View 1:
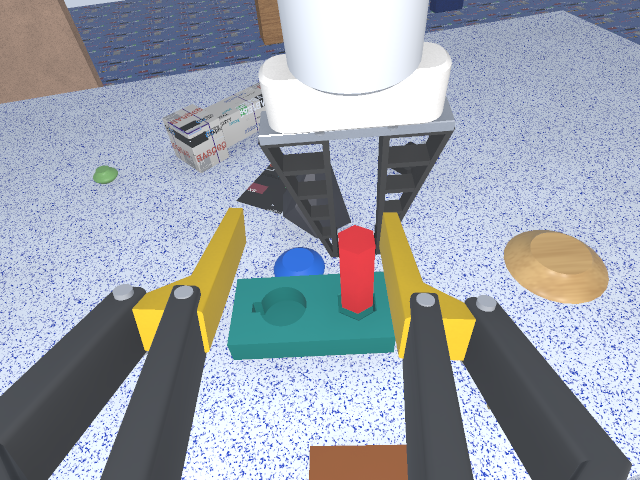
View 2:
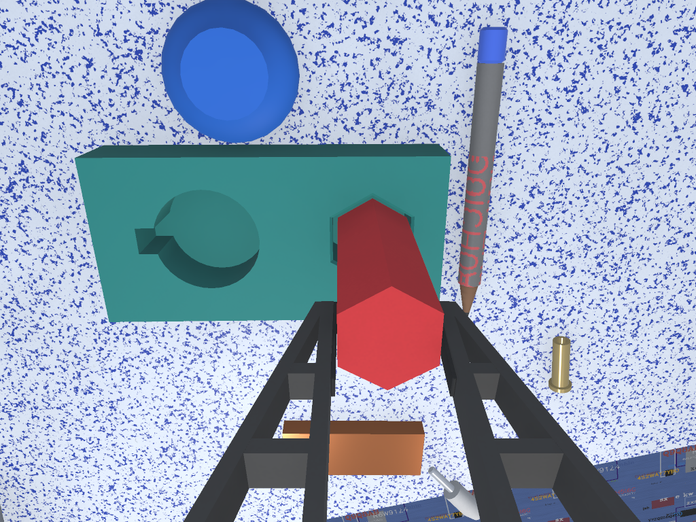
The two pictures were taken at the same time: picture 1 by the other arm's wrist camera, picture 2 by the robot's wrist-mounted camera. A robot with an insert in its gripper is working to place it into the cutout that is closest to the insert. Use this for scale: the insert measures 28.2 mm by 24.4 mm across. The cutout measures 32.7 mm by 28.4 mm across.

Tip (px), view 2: (371, 236)
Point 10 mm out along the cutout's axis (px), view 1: (356, 294)
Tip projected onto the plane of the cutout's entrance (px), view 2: (371, 234)
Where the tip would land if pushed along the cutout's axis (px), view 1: (356, 300)
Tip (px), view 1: (356, 298)
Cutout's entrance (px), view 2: (371, 239)
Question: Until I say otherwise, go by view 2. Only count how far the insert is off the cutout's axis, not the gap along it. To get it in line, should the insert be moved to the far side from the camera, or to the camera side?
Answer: To the far side from the camera, 2 mm.
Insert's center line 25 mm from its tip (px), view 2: (376, 263)
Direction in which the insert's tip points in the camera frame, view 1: [0.06, 0.69, 0.72]
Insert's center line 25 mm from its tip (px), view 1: (356, 279)
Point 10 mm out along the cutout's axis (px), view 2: (373, 250)
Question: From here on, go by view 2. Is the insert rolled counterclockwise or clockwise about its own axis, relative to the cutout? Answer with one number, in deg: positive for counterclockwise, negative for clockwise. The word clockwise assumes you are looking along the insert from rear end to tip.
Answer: 0
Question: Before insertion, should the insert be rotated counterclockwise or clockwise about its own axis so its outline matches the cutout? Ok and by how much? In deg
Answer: 0 degrees
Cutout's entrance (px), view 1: (356, 302)
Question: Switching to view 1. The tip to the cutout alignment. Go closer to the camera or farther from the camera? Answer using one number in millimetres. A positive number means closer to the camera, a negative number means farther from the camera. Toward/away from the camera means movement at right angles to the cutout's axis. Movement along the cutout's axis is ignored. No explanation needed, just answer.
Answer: 2
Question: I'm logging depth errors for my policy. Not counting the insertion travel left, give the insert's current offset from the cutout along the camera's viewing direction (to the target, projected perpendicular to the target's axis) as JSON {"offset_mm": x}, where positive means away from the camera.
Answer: {"offset_mm": 2}
